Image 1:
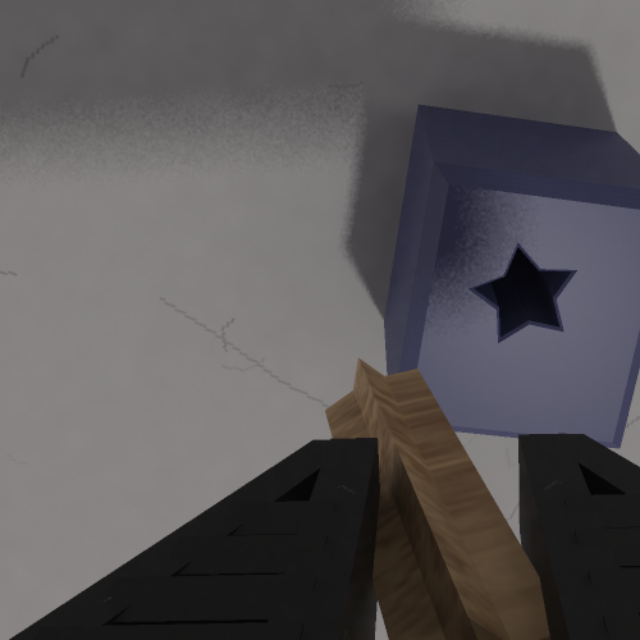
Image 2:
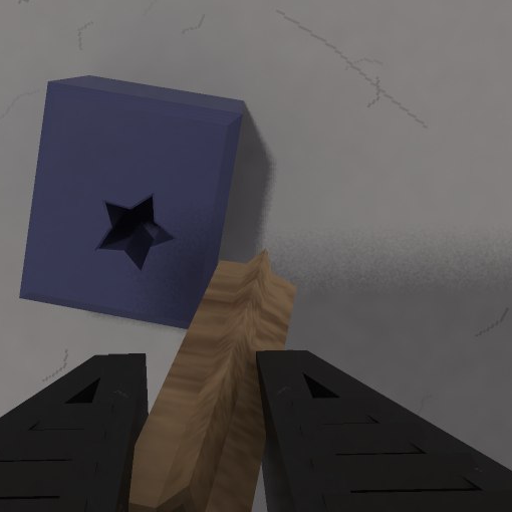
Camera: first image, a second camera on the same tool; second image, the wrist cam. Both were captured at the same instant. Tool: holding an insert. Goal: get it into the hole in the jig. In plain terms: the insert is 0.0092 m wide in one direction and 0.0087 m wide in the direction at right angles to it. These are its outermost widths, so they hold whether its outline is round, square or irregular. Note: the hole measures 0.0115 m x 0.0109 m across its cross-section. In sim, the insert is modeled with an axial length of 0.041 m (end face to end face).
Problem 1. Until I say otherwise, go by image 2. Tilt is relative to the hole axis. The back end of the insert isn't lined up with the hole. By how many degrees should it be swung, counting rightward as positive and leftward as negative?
+8°

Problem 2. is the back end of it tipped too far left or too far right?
left

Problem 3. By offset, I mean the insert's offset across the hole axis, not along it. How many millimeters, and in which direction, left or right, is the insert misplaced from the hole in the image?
17.6 mm, right

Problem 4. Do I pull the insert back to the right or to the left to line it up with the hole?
left

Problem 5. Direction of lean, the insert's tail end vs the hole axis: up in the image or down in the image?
Down

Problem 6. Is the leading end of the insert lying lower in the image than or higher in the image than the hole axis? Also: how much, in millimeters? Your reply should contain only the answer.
0.1 mm lower

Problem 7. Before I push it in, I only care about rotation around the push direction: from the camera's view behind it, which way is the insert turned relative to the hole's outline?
Counterclockwise

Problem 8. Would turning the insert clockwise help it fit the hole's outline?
Yes.
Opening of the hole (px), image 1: (525, 295)
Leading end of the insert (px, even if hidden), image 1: (376, 401)
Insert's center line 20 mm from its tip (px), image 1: (420, 505)
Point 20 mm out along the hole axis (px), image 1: (559, 381)
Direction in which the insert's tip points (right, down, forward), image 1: [-0.21, -0.15, 0.97]
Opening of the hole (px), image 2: (133, 231)
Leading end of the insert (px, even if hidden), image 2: (254, 282)
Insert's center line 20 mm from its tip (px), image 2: (224, 376)
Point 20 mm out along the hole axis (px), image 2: (109, 270)
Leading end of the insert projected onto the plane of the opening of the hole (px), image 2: (253, 235)
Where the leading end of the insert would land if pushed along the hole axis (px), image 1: (373, 299)

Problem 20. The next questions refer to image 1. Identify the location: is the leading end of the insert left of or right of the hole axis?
Left

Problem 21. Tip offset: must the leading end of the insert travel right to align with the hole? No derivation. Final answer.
Yes

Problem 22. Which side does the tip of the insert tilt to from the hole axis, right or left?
Left
